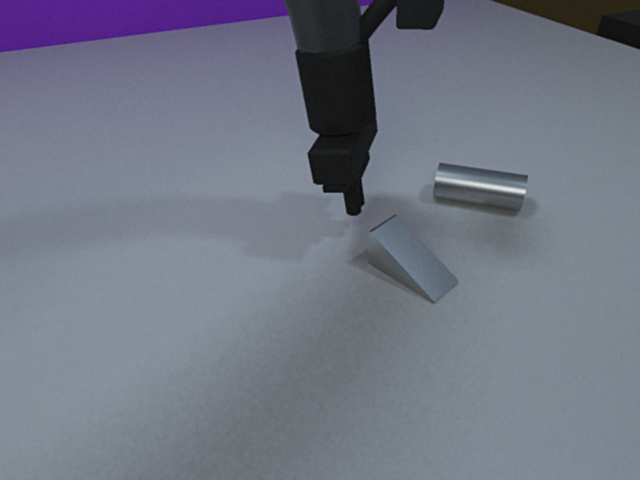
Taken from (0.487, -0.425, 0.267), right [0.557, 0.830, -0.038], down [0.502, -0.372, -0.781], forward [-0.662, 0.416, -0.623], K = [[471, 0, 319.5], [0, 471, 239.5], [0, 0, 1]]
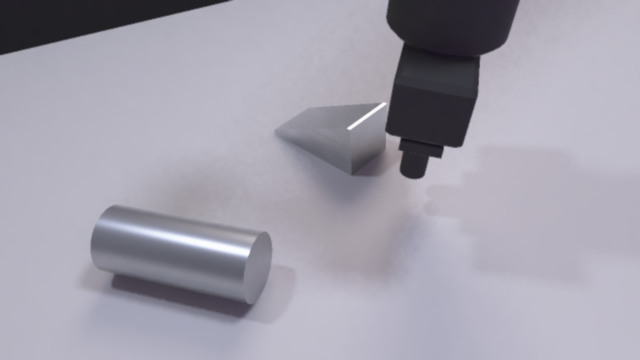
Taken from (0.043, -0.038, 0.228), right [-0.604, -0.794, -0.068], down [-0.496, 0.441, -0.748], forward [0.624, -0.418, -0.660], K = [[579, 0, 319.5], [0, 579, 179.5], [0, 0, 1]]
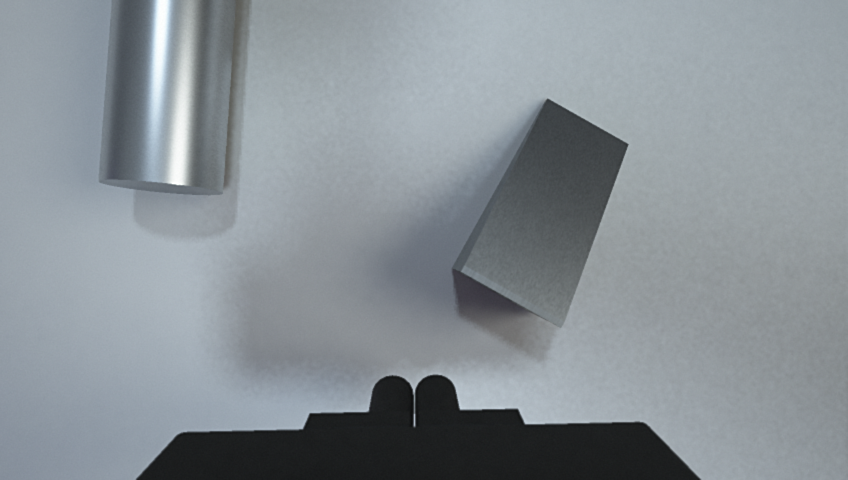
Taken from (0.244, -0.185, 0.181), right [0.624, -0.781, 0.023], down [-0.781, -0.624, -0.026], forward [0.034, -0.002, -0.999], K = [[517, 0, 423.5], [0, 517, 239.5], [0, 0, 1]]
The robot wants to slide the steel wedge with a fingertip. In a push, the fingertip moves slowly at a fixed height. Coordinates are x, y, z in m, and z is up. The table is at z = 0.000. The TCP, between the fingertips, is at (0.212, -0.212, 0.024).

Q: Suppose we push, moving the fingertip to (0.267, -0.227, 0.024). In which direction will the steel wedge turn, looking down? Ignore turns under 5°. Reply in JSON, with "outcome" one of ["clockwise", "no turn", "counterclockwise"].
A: {"outcome": "counterclockwise"}
